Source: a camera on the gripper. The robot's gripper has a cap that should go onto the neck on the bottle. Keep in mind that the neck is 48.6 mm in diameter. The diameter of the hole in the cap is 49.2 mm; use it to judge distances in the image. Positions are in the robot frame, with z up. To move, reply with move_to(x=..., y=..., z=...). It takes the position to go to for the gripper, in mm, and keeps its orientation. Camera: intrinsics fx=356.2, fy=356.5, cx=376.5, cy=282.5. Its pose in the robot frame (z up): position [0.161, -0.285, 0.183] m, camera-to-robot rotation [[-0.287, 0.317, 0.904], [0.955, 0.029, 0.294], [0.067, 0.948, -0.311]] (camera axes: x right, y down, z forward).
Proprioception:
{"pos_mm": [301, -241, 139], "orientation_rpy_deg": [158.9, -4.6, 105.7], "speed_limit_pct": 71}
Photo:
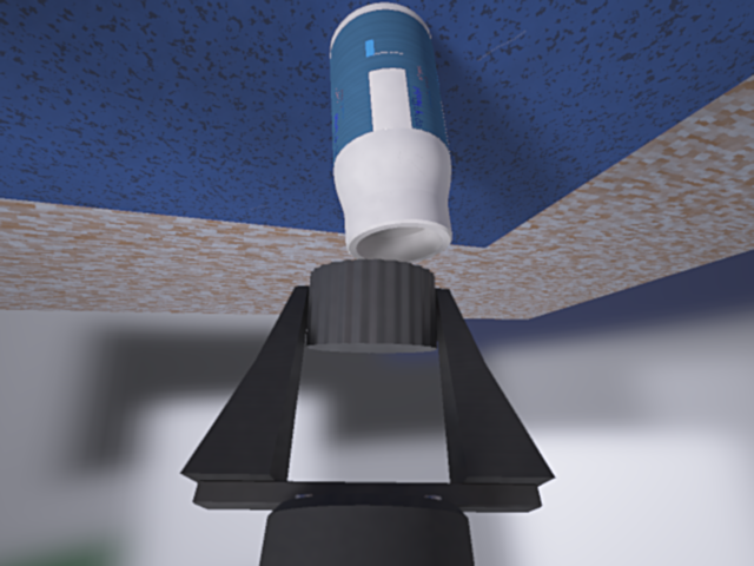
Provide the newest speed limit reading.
71%

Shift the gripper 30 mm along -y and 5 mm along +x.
move_to(x=306, y=-271, z=139)
